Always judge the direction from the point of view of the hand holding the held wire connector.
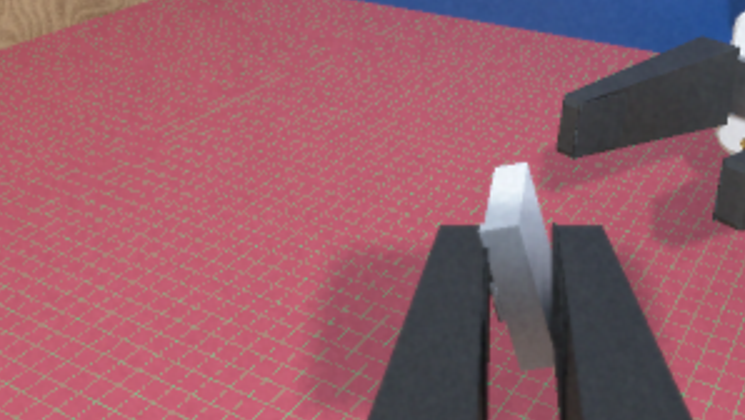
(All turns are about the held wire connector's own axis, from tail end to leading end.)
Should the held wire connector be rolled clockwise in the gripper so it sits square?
Yes

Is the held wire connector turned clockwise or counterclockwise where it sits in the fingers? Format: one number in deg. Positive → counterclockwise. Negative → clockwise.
14
